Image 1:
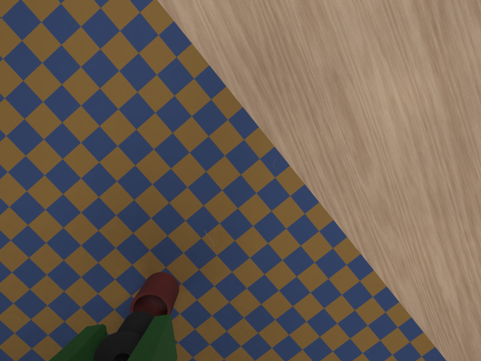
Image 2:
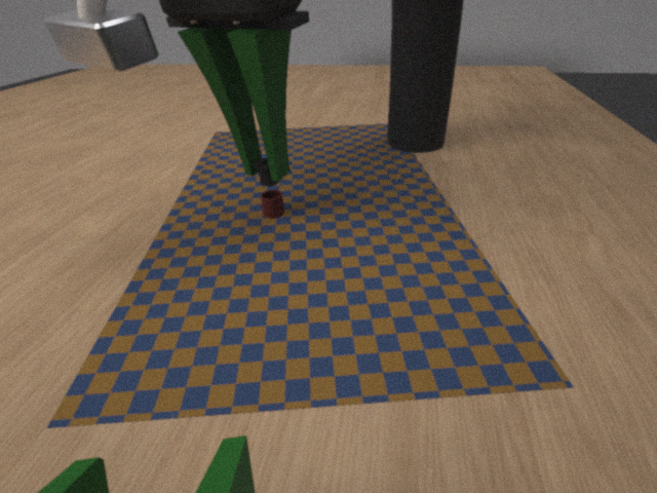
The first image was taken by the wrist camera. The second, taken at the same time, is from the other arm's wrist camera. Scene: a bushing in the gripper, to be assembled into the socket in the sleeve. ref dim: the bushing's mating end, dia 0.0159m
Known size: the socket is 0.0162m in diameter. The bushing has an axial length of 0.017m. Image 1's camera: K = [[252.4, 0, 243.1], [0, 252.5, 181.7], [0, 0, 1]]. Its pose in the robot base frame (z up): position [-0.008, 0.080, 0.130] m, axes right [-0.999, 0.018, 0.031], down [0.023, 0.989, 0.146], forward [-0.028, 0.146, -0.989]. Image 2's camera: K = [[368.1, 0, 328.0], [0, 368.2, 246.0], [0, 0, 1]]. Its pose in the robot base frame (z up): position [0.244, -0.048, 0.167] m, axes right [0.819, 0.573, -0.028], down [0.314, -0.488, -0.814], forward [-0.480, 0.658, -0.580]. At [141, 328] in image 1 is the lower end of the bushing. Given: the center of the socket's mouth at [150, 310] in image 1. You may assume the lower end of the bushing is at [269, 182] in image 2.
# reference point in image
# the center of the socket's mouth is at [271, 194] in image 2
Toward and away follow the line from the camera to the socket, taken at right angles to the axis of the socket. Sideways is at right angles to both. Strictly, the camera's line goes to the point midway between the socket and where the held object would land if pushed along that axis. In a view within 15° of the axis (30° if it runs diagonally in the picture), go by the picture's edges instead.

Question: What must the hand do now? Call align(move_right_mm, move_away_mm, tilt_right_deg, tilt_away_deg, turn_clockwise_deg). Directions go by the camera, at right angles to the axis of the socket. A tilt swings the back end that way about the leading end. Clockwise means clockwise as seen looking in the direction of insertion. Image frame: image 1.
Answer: align(-0.1, 0.0, 1, 0, 0)
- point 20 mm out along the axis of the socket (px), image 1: [133, 342]
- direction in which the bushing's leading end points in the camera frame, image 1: [-0.03, -0.13, 0.99]
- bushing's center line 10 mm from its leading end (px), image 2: [268, 171]
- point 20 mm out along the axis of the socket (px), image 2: [268, 173]
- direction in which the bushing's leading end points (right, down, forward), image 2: [0.03, 0.81, 0.59]
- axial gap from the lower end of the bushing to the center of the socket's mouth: 12 mm
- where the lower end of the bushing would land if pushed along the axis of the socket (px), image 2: [271, 194]
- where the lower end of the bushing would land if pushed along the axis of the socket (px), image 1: [150, 310]
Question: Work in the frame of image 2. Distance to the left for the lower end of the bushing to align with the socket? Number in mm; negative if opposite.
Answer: 0
